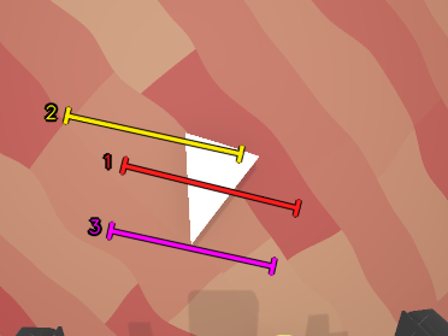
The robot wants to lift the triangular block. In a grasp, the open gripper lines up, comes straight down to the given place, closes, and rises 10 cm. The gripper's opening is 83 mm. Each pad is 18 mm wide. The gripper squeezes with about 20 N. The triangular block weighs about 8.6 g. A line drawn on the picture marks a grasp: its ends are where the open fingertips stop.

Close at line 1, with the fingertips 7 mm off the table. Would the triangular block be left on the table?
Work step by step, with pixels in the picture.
Open fingertips: [124, 165] and [297, 208]
Way in: clear.
The fingers overlap it by 5 mm from their tips.
Width at the pads: 25 mm
Once gripped, the pads press on it about 20° from head-on.
Weight: about 8.6 g
Center of mass: [211, 177], 3 mm horizontally from the middle of where it's gripped
The pads can hold that.
Answer: No.
